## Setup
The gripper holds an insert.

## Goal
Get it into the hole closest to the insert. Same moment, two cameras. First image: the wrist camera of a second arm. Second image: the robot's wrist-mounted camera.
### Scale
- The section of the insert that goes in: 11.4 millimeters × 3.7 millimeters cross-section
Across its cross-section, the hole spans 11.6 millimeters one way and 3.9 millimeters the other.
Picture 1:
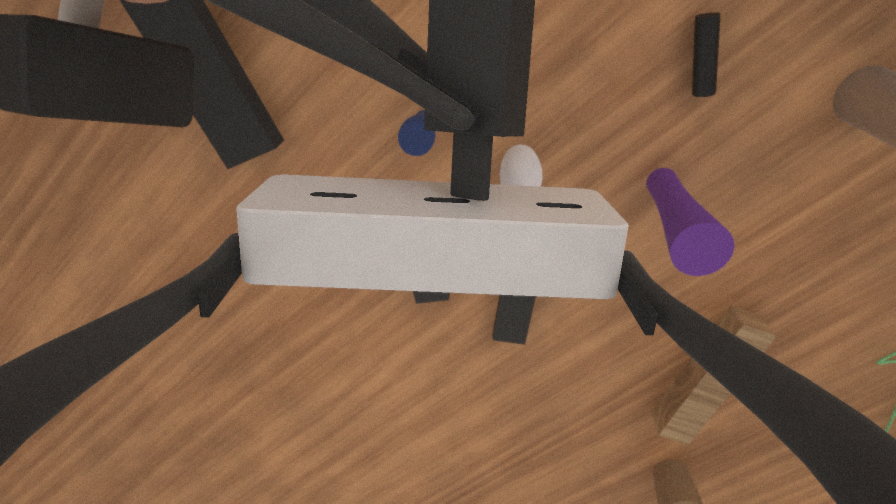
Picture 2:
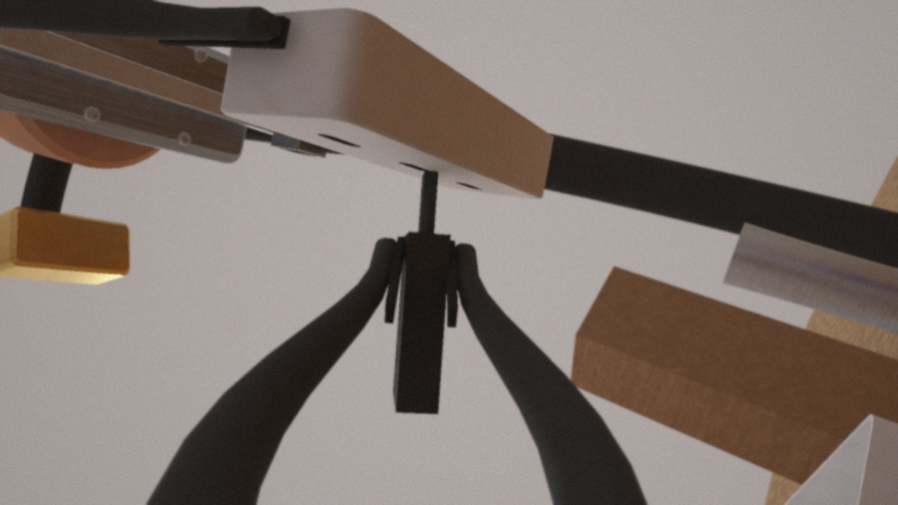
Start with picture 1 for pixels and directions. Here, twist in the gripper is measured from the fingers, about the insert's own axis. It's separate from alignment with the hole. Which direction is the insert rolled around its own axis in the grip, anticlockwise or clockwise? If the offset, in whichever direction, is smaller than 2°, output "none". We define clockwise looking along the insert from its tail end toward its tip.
clockwise

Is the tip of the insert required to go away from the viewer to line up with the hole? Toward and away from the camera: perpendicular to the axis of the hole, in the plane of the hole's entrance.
no

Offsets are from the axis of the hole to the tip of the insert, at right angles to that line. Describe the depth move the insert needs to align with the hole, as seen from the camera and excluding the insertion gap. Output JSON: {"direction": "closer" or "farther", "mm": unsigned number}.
{"direction": "closer", "mm": 1.3}

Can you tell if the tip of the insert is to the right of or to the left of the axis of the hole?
right

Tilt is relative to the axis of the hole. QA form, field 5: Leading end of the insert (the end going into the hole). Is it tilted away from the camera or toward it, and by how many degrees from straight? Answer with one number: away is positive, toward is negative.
-7°

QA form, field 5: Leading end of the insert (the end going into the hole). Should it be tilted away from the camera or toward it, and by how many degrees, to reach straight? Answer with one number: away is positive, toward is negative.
7°

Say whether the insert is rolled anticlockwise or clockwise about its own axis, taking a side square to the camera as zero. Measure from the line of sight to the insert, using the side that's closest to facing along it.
clockwise

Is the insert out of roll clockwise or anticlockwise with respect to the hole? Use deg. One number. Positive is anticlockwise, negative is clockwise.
-38
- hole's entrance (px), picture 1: x=447, y=200
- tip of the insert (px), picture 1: x=469, y=197
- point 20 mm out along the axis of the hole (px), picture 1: x=451, y=121
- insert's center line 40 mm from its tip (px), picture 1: x=479, y=33
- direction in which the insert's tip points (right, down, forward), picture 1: [-0.05, 0.97, 0.24]
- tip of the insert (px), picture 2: x=430, y=174
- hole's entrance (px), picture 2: x=415, y=167
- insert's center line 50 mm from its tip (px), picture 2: x=416, y=364
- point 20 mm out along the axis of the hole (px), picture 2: x=401, y=244
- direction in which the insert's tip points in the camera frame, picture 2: [0.07, -1.00, 0.04]
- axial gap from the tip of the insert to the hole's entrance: 0.6 mm
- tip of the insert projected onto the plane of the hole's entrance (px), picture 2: x=430, y=171
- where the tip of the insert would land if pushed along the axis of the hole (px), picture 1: x=469, y=200
